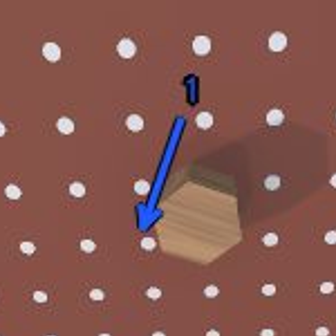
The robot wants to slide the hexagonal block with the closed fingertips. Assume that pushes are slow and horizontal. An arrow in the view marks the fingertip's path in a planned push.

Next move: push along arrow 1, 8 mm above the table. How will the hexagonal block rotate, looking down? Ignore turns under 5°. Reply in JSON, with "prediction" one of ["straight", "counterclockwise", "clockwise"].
{"prediction": "counterclockwise"}
